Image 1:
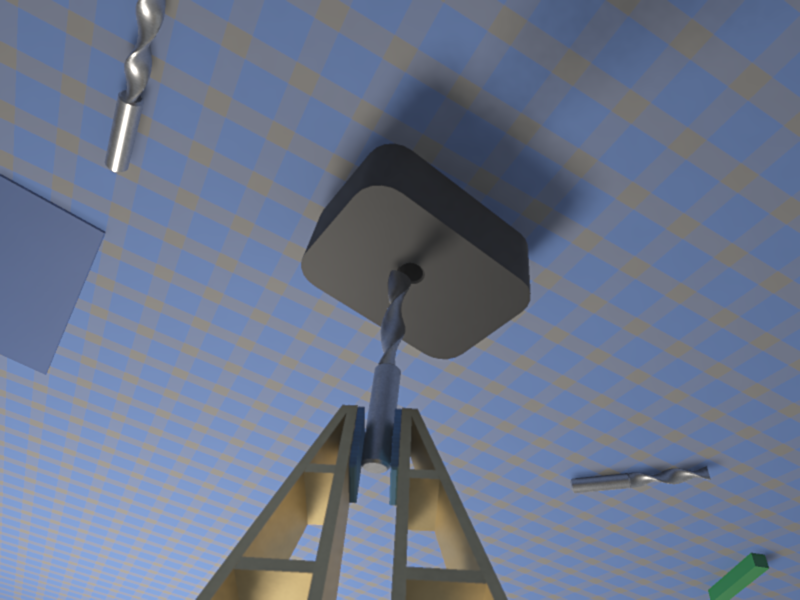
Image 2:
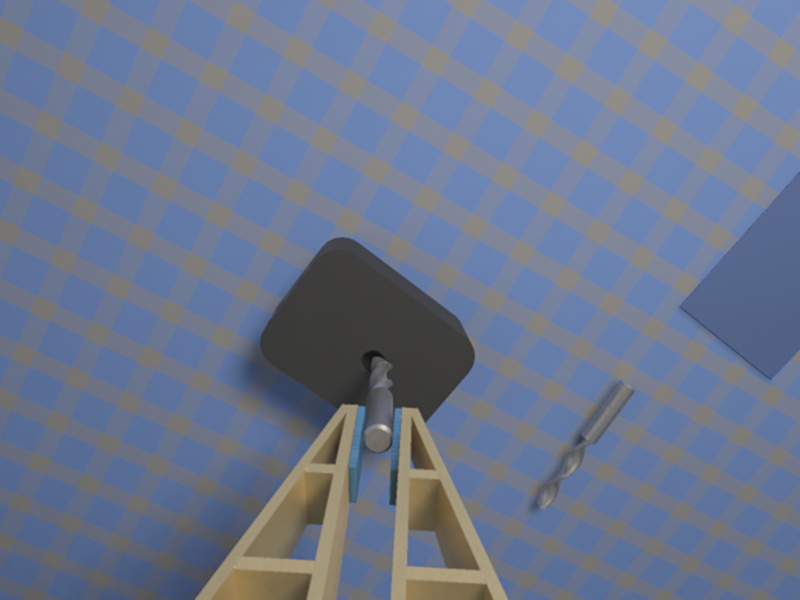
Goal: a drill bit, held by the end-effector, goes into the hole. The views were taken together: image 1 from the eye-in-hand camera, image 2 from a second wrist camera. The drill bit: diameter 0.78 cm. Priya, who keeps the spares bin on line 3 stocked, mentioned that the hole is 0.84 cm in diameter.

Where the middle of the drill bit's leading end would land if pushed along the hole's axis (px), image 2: (381, 362)
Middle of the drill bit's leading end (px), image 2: (381, 363)
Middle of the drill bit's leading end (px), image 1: (400, 275)
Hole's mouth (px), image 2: (372, 362)
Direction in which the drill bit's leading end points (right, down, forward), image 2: [-0.02, -0.17, 0.99]
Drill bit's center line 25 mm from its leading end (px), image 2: (380, 385)
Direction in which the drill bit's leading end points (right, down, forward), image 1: [0.10, -0.76, 0.65]
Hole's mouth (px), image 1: (410, 273)
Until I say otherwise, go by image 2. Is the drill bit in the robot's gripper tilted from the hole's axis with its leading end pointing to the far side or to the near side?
Far side
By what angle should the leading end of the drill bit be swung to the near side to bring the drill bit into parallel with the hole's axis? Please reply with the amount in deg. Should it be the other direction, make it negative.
6.3
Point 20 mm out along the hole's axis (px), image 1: (403, 314)
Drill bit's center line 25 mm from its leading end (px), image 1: (392, 334)
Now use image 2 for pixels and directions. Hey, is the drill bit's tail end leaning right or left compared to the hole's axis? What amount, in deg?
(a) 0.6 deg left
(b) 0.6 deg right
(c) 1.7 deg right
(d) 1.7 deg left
d
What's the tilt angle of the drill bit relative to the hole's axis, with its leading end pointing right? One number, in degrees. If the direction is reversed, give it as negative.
1.7
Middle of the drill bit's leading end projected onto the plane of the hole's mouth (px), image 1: (400, 272)
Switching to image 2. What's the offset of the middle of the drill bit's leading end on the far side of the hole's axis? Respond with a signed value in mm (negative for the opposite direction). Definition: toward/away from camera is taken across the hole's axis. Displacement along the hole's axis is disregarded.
0
